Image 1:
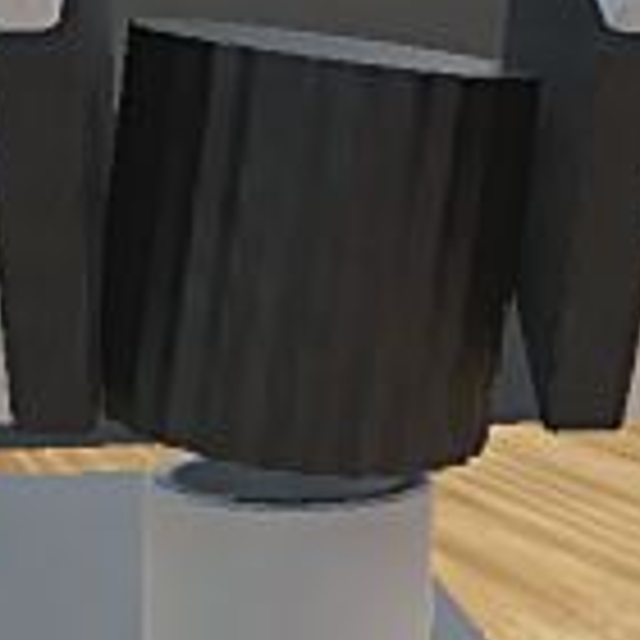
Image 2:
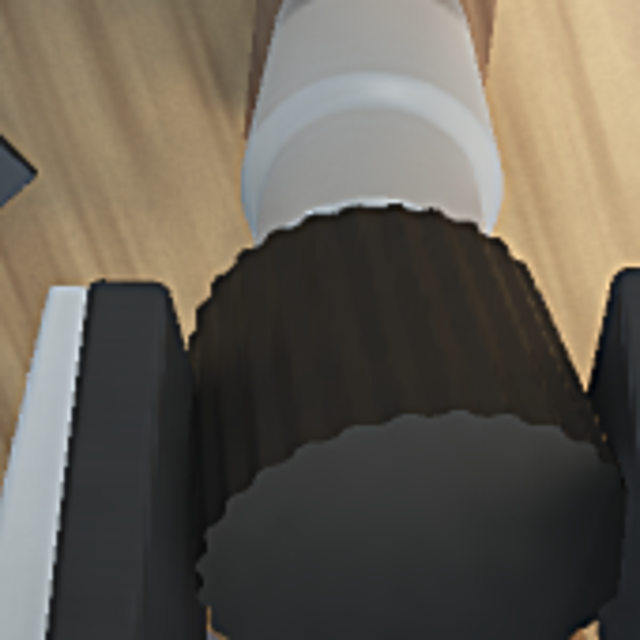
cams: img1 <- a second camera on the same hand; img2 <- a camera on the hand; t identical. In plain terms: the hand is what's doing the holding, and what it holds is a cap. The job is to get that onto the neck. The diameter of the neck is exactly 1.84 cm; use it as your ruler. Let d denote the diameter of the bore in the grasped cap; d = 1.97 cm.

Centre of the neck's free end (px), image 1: [288, 473]
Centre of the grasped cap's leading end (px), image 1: [287, 411]
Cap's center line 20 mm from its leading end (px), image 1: [331, 93]
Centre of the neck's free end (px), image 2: [371, 309]
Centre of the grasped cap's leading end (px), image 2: [369, 350]
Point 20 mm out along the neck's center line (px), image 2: [371, 460]
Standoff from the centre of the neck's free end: 4 mm
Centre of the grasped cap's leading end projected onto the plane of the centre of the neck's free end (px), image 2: [369, 322]
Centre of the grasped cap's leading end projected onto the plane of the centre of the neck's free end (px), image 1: [286, 477]
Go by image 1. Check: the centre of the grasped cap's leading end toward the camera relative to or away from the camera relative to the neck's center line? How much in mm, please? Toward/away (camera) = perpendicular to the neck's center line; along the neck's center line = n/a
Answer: Toward, 1 mm
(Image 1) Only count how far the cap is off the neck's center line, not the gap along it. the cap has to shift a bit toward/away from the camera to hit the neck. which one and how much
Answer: away, 1 mm
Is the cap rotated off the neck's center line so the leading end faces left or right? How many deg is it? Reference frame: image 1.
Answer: Left, 7°
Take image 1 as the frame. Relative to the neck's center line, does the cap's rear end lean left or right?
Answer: Right
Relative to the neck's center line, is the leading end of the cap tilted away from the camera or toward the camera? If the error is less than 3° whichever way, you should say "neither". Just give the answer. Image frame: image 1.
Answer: Away
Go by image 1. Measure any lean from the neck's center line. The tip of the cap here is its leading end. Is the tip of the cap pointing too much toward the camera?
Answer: No
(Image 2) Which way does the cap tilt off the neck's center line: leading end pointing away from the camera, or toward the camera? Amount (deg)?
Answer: Toward, 6°
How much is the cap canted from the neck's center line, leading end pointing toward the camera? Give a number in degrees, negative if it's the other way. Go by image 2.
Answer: 6
